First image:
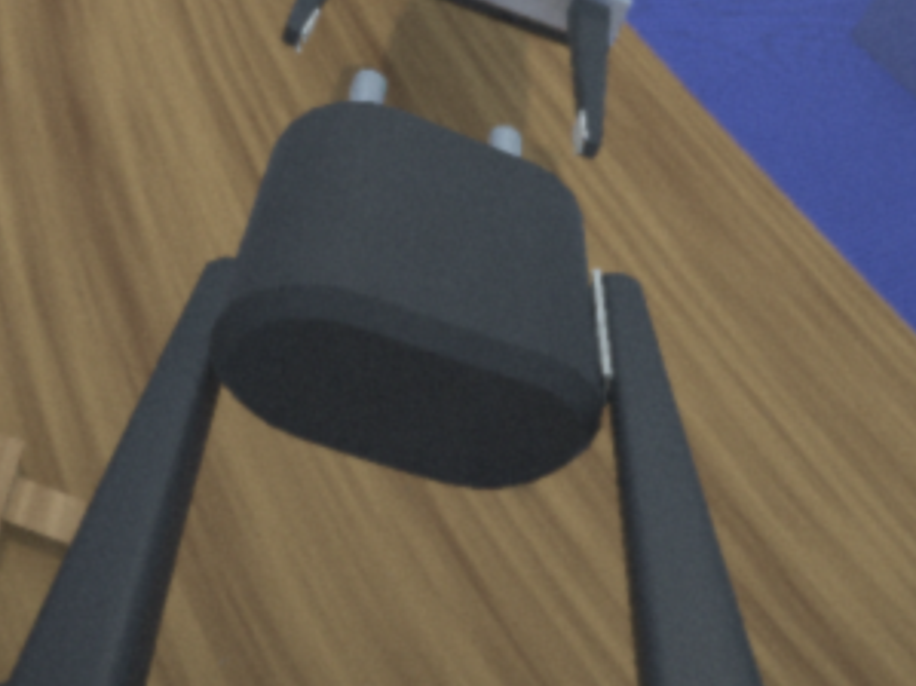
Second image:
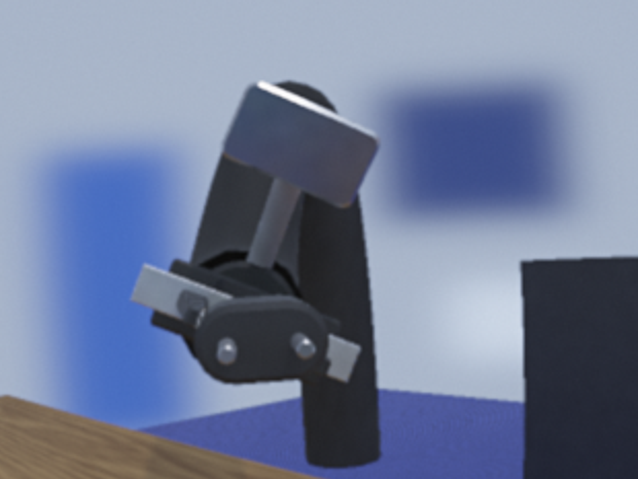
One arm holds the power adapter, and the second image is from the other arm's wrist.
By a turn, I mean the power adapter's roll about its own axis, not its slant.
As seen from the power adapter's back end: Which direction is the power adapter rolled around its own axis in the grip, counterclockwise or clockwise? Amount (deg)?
25° clockwise
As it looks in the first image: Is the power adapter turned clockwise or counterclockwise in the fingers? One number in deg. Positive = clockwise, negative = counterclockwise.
25
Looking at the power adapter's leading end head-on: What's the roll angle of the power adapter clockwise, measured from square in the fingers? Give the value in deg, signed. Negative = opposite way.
-25
